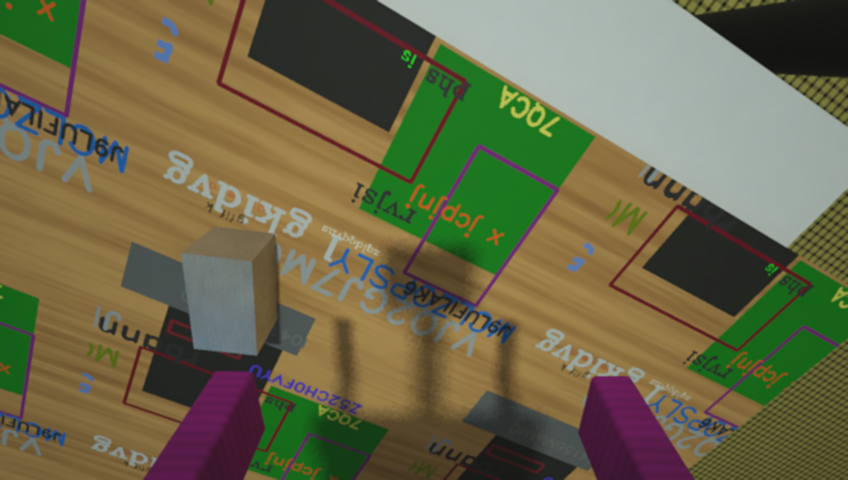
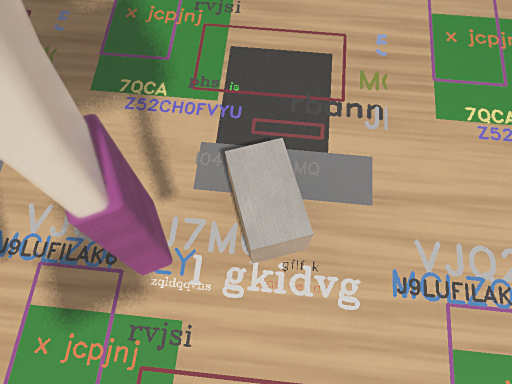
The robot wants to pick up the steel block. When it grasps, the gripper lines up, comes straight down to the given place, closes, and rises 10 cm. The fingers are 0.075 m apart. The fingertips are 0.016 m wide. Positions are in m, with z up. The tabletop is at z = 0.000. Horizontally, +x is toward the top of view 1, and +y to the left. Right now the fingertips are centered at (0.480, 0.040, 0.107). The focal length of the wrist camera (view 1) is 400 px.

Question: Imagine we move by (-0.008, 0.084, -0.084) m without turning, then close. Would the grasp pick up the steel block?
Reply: Yes
